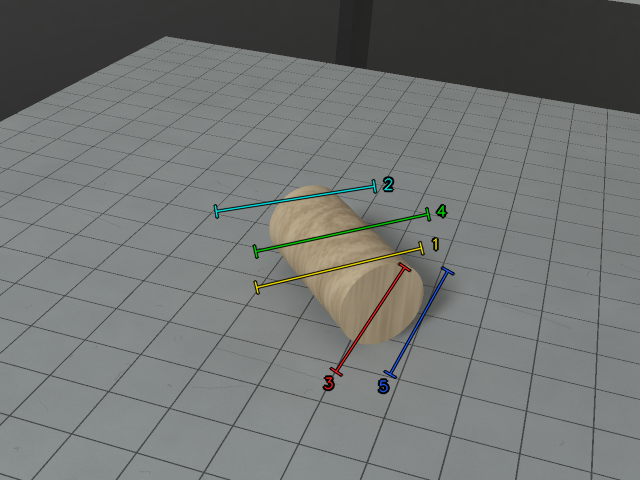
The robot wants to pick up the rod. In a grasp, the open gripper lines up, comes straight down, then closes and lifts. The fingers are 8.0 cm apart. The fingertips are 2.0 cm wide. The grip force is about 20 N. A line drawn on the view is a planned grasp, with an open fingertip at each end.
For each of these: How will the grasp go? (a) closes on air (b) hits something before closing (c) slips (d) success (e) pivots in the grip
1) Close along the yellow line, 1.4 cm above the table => d
